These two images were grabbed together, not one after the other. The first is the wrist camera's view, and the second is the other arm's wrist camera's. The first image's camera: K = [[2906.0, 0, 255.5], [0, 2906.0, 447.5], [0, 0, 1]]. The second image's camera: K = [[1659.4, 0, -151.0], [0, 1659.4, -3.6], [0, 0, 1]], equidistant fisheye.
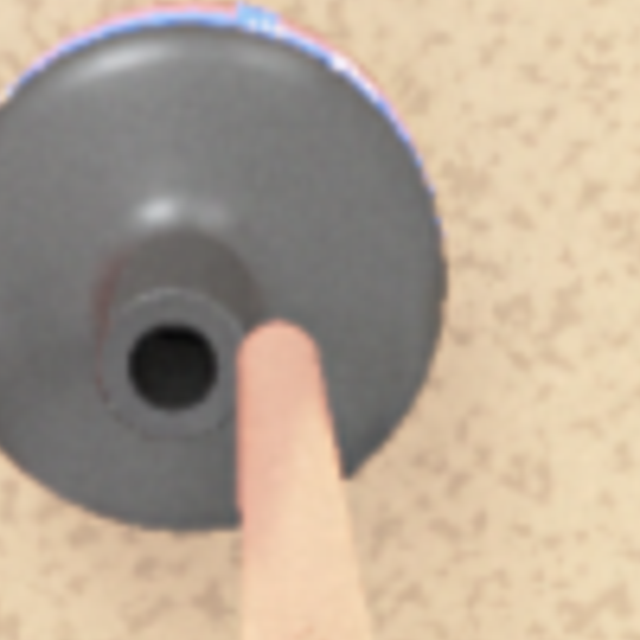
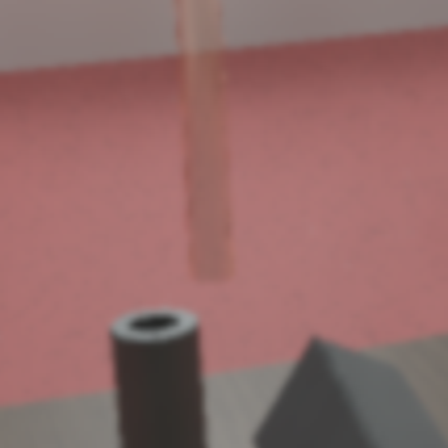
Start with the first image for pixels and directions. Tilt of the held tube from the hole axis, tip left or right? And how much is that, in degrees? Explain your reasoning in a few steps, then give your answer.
Tip at (277, 363)
50 mm back along its center line: (290, 486)
If it were straight, that would be at (276, 516)
The difference has a component of 14.3 px right
At about 15.25 px/mm, that's 14.3 / 15.25 = 0.9 mm
Its back end leans asin(0.9 / 50) = 1° that way, so its tip points left
Answer: left, 1 degree

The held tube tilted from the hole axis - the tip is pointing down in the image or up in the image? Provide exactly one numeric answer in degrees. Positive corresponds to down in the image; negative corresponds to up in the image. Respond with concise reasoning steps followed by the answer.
Tip at (277, 363)
50 mm back along its center line: (290, 486)
If it were straight, that would be at (276, 516)
The difference has a component of 30.5 px up in the image
At about 14.78 px/mm, that's 30.5 / 14.78 = 2.1 mm
Its back end leans asin(2.1 / 50) = 2° that way, so its tip points down in the image
Answer: 2

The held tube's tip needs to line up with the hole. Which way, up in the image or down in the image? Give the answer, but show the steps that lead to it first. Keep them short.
Tip at (277, 363), hole at (173, 367)
Gap along the axis ≈ 6.9 mm
Pushed straight in, it lands at (278, 347)
Its miss has a component of 20.4 px up in the image
Scale that way ≈ 11.57 px/mm
Offset = 20.4 / 11.57 = 1.8 mm
Answer: down

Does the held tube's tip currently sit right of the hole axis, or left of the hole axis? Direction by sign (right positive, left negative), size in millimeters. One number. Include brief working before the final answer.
Tip at (277, 363), hole at (173, 367)
Gap along the axis ≈ 6.9 mm
Pushed straight in, it lands at (278, 347)
Its miss has a component of 105.0 px right
Scale that way ≈ 11.79 px/mm
Offset = 105.0 / 11.79 = 8.9 mm
Answer: 8.9
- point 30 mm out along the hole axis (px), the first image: (158, 448)
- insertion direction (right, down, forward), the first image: [0.01, -0.23, 0.97]
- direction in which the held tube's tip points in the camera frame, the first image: [-0.01, -0.19, 0.98]
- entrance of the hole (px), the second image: (154, 323)
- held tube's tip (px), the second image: (212, 276)
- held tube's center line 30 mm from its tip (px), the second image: (201, 69)
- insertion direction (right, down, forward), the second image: [0.13, 0.98, 0.13]
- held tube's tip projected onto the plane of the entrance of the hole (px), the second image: (215, 321)

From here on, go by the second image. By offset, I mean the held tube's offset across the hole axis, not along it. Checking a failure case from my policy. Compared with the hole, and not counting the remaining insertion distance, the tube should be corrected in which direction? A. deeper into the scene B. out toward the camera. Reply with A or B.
A
